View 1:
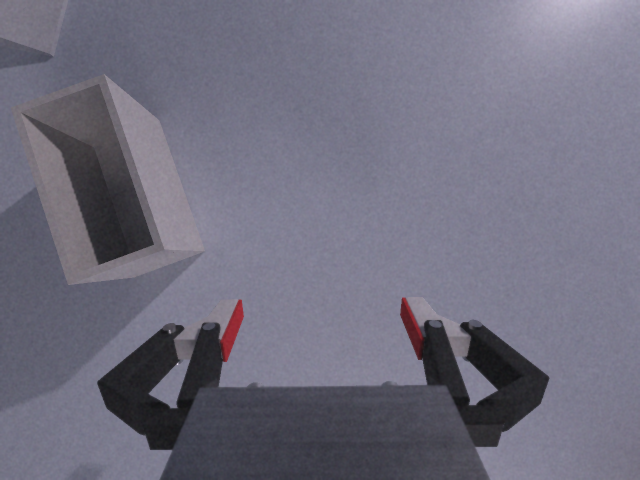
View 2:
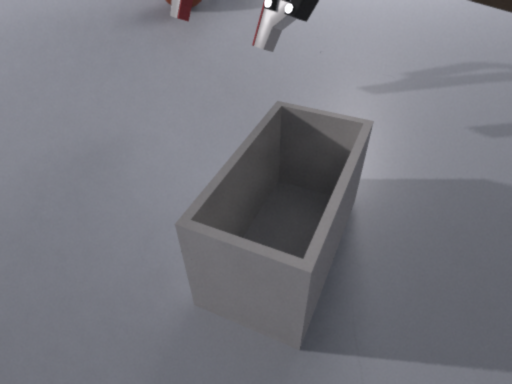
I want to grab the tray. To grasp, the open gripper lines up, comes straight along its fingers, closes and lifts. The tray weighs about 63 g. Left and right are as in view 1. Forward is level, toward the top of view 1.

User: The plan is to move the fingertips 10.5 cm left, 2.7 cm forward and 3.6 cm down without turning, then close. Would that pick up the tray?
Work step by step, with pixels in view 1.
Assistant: Open fingertips: (78, 249) and (202, 248)
Their height above the table: 2.8 cm
Way in: clear.
The fingers overlap it by 3.1 cm from their tips.
Width at the pads: 5.4 cm
Once gripped, the pads press on it about 10° from head-on.
Weight: about 63 g
Center of mass: (125, 190)
The pads can hold that.
Answer: Yes
